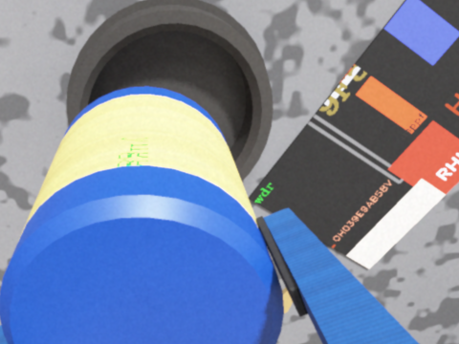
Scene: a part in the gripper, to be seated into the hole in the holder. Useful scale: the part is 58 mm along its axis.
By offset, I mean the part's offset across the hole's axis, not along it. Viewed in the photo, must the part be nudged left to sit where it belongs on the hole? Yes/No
No

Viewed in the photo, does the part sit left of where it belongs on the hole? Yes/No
Yes

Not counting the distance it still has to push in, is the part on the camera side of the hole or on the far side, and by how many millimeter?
On the far side, 2.6 mm.
